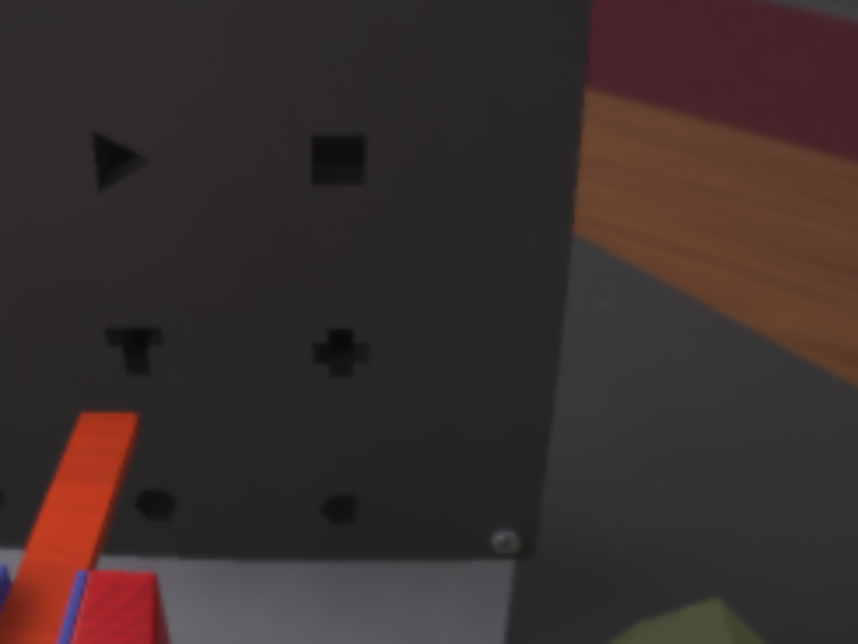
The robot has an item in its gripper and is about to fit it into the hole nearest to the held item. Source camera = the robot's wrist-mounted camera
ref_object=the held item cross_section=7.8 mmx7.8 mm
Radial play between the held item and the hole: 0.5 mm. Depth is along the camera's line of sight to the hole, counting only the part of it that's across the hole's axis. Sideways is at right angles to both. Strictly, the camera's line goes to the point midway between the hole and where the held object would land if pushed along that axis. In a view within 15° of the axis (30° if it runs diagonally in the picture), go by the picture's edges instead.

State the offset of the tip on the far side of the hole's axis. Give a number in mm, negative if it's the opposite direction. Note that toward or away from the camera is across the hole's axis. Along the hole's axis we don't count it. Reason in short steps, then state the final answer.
Tip at (113, 437), hole at (135, 351)
Gap along the axis ≈ 21.9 mm
Pushed straight in, it lands at (141, 350)
Its miss has a component of 2.6 px to the near side
Scale that way ≈ 5.32 px/mm
Offset = 2.6 / 5.32 = 0.5 mm
Answer: -0.5
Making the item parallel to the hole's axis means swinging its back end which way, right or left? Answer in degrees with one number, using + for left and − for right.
-1
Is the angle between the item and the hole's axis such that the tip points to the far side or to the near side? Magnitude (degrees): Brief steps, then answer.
If it were straight, the item would be seen about 40° from end-on
It's seen about 37° from end-on
Its back end leans 40 - 37 = 3° to the near side, so its tip points to the far side
Answer: Far side, 3°
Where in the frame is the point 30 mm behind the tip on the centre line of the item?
(62, 584)
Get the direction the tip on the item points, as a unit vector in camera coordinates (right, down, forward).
[-0.01, -0.36, 0.93]
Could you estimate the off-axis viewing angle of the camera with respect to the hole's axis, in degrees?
35°
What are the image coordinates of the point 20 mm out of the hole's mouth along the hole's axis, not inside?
(109, 429)
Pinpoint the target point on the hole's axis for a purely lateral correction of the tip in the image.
(106, 438)
